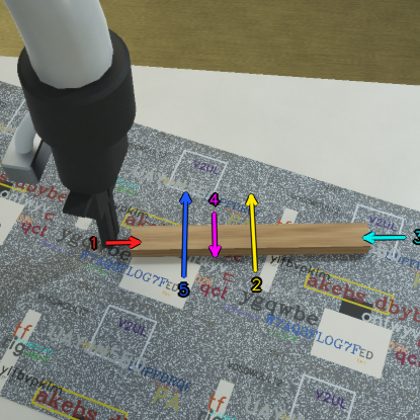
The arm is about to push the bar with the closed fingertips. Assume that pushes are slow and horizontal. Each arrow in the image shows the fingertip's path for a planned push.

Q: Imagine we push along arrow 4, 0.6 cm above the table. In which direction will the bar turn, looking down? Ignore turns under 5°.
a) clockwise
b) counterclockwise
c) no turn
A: b

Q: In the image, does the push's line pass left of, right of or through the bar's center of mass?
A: Left of it
